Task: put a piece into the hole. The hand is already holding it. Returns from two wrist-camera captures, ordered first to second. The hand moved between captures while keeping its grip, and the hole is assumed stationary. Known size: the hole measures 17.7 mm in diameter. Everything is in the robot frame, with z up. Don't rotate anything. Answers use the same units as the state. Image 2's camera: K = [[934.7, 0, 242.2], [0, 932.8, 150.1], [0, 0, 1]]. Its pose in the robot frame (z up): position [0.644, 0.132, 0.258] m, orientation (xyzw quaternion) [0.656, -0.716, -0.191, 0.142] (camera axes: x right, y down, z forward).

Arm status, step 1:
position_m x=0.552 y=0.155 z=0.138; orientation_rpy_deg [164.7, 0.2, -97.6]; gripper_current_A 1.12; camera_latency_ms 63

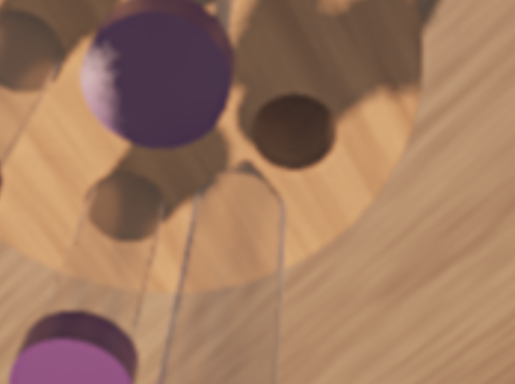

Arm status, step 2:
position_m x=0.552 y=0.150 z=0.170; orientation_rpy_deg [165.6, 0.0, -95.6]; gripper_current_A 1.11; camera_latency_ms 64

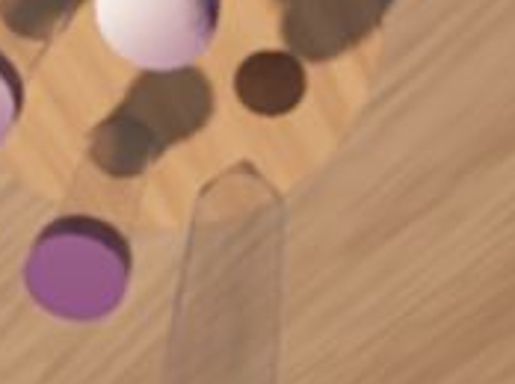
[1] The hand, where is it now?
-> x=0.552 y=0.150 z=0.170
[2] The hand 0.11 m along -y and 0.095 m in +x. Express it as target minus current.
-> x=0.095 y=-0.110 z=0.000
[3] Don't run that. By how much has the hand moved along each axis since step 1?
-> x=0.000 y=-0.005 z=0.032
